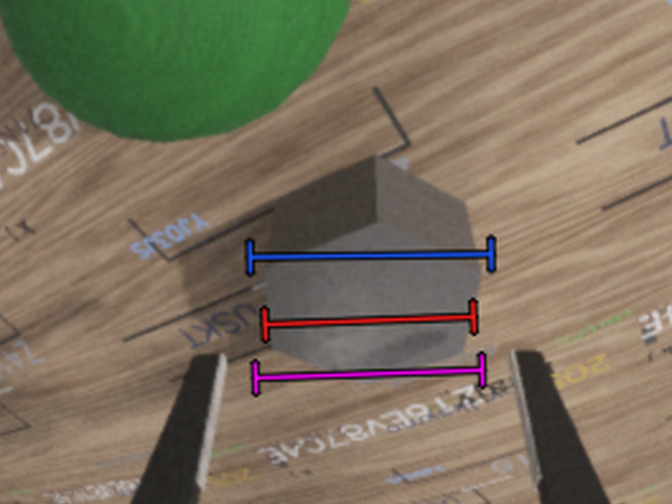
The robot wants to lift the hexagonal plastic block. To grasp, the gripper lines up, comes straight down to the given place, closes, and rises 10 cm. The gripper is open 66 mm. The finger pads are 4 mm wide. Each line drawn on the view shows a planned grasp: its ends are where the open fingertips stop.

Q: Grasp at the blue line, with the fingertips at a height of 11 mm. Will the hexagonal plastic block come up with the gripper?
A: Yes.
